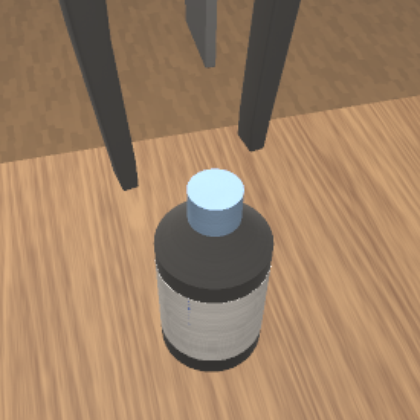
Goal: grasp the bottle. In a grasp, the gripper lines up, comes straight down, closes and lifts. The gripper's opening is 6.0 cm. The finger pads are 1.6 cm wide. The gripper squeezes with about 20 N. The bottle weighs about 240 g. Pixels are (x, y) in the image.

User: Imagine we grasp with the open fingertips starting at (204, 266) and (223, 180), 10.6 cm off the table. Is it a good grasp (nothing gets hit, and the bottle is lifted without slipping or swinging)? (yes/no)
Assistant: yes
